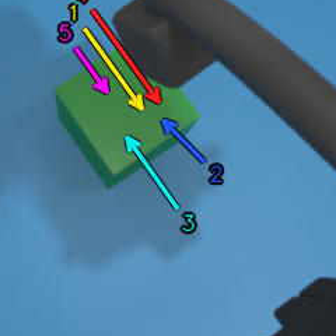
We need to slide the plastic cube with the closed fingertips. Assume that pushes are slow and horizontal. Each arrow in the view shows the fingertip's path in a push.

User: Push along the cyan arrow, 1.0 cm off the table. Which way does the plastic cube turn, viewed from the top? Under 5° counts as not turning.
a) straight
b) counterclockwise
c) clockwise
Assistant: a
